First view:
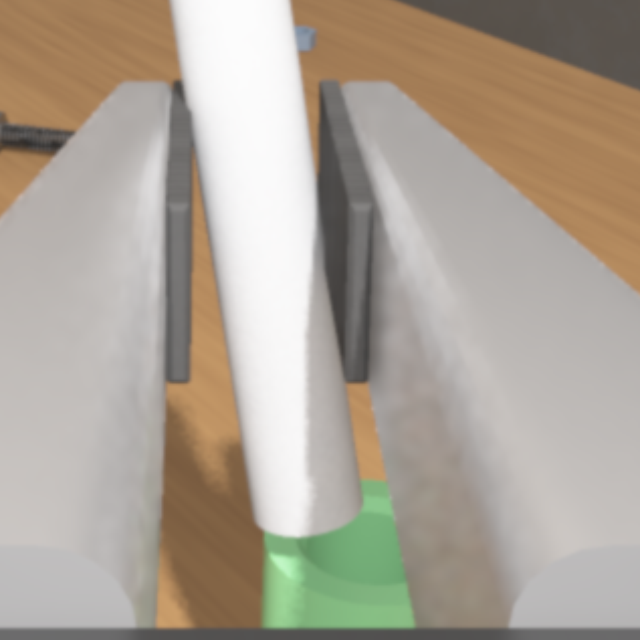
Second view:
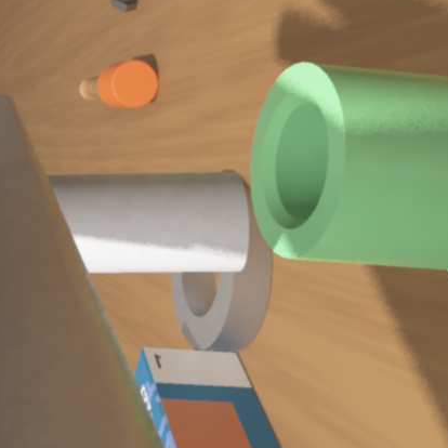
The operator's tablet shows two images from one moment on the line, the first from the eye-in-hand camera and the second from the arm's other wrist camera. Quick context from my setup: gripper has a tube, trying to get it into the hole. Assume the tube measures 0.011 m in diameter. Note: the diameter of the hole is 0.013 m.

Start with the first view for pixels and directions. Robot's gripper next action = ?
Tilt the tube's rear end 10° right and 4° closer to the camera, pivoting on its tip. Move the tube 6 mm right and 4 mm farther from the camera. Then guide it straight in.
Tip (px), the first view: [308, 507]
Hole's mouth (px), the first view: [370, 538]
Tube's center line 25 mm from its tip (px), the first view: [271, 270]
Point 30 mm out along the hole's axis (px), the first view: [385, 269]
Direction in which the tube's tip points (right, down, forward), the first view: [0.15, 0.97, 0.20]
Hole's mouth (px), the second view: [292, 160]
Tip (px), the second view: [236, 221]
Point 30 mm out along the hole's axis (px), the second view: [26, 137]
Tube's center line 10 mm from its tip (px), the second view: [145, 222]
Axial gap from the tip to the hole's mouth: 5 mm
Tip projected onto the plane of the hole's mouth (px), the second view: [283, 224]
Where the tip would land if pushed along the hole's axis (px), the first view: [305, 554]
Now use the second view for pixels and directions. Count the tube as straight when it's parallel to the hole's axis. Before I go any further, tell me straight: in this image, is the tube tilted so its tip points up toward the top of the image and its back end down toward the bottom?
Yes
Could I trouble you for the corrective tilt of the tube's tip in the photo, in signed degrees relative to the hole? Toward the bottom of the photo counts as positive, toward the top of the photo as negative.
+5°
